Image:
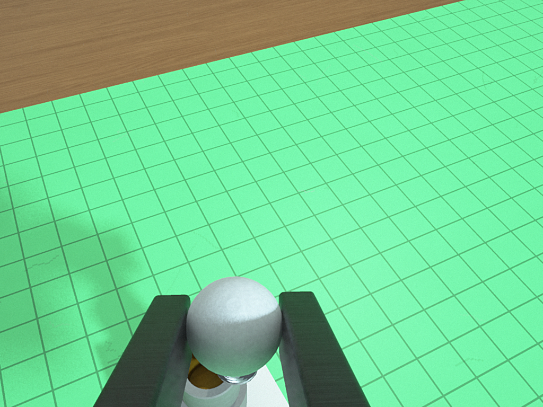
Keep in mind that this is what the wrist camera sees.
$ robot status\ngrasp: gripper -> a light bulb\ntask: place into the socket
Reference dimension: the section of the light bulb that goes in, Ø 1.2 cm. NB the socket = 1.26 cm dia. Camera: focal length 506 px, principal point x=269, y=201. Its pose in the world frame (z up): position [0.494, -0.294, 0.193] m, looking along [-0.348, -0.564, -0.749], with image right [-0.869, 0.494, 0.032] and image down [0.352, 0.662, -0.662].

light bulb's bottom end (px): x=236, y=363
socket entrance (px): x=207, y=366
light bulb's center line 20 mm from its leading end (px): x=235, y=334
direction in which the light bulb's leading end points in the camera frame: [-0.03, 0.59, 0.81]
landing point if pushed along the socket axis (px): x=237, y=375
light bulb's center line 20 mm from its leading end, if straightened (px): x=235, y=327

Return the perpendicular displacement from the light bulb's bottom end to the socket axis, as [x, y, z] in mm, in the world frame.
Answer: [6.0, -6.1, 0.0]

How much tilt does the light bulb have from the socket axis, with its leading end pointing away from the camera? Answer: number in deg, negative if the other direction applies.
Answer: +5

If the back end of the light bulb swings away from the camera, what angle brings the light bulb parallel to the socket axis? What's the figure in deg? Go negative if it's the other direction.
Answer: +5

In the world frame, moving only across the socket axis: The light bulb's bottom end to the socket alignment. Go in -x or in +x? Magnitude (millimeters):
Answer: 6 mm +x

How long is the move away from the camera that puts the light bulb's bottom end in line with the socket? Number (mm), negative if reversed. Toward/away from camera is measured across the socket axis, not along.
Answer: +4

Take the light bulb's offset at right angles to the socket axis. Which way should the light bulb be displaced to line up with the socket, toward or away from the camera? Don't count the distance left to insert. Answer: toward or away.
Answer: away

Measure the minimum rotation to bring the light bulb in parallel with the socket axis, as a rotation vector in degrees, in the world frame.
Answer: [5, -2, 0]

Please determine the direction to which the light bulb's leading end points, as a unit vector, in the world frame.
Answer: [-0.04, -0.08, -1.00]

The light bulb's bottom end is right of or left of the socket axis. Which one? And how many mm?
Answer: 8 mm right
